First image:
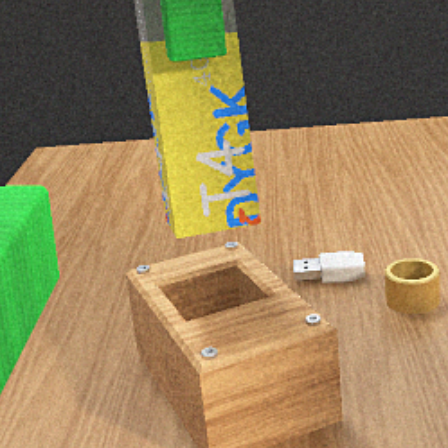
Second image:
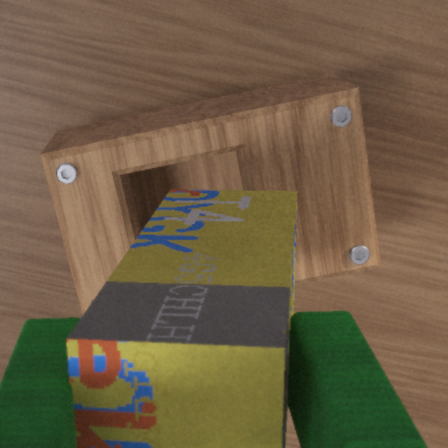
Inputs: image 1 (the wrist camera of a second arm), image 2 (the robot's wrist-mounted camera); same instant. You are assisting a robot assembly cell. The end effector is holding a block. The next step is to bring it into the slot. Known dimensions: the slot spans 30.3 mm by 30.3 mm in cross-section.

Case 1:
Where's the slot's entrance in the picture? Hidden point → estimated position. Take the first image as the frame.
(212, 288)

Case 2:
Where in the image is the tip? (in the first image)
(212, 222)

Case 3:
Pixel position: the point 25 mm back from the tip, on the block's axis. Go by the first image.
(201, 148)

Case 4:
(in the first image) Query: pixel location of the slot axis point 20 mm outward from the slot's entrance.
(206, 236)

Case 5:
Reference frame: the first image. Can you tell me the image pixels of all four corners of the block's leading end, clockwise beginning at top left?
(166, 221), (243, 207), (261, 223), (176, 238)

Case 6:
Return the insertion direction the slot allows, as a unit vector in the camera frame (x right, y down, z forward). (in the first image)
[0.07, 0.94, 0.34]

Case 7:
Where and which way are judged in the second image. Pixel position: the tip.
(233, 251)

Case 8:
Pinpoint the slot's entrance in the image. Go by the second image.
(192, 222)

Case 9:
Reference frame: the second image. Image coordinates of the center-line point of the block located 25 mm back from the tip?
(221, 289)

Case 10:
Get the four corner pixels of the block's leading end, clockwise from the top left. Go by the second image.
(170, 189), (297, 191), (293, 311), (173, 306)

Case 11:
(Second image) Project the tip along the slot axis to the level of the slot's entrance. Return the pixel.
(224, 217)

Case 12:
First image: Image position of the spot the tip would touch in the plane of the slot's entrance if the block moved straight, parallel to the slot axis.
(220, 298)

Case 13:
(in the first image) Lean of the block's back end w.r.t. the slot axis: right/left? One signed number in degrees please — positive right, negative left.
-1

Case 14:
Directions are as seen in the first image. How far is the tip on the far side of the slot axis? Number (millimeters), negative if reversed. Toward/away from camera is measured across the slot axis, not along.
-7.8

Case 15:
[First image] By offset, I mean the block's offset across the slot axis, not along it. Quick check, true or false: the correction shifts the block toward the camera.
False

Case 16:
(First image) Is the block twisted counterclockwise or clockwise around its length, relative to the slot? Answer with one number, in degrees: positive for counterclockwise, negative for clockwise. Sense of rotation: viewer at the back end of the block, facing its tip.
-10

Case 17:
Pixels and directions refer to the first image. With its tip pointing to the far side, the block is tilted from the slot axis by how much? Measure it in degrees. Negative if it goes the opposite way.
-10

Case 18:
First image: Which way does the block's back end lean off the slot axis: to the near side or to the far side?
Far side

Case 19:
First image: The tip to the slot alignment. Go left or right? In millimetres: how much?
2.2 mm left
